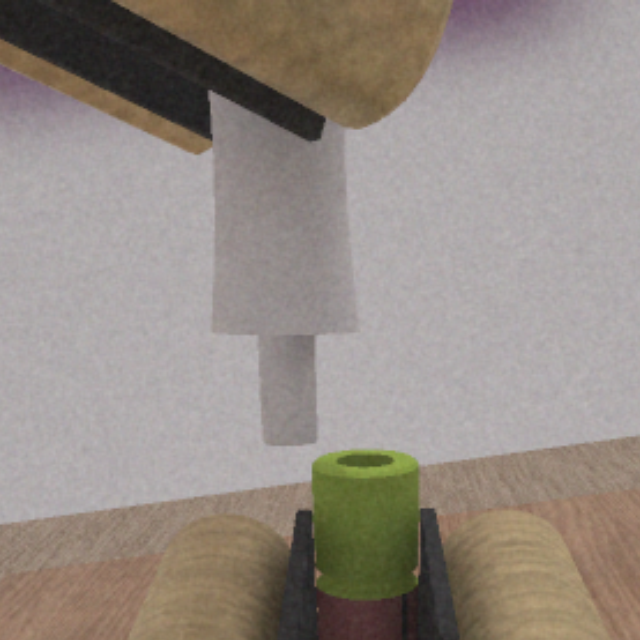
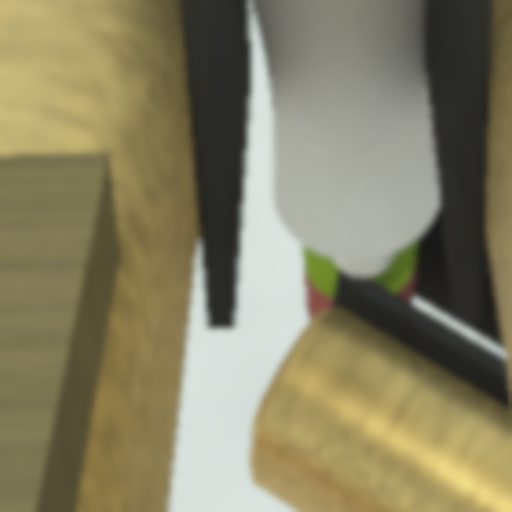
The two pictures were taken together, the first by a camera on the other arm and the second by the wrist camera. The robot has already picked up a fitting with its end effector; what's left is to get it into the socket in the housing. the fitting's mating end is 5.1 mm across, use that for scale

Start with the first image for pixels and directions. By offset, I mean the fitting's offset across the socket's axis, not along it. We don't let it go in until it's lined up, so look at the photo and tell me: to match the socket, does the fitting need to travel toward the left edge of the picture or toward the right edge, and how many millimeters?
Toward the right edge, 7.1 mm
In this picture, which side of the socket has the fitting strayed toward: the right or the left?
It has strayed toward the left.
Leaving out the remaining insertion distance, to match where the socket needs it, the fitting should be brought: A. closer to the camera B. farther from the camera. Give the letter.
B
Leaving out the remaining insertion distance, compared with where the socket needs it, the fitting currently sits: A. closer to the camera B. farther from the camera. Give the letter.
A
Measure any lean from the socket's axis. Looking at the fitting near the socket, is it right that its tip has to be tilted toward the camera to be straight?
No
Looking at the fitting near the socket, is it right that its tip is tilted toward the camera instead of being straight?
Yes
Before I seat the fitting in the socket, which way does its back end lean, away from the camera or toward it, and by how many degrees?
Away from the camera, by 3.4 degrees.
